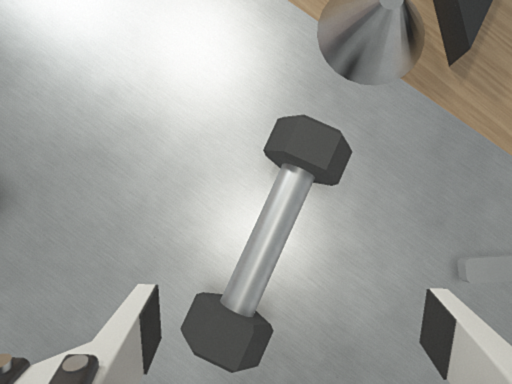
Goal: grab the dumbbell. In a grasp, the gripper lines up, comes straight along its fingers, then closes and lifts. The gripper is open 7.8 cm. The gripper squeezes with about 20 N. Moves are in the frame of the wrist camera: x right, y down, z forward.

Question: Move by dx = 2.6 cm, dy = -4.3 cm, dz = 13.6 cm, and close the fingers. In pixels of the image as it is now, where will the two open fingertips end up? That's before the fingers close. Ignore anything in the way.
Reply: (252, 181) and (368, 182)

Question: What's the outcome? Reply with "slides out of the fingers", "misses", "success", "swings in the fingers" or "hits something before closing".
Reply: slides out of the fingers

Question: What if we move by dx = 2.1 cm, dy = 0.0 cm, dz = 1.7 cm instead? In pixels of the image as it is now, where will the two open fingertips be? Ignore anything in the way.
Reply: (233, 295) and (459, 298)

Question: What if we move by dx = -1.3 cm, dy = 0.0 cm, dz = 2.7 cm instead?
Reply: (144, 288) and (355, 291)

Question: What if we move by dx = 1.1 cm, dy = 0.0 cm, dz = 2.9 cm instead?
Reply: (210, 286) and (417, 289)
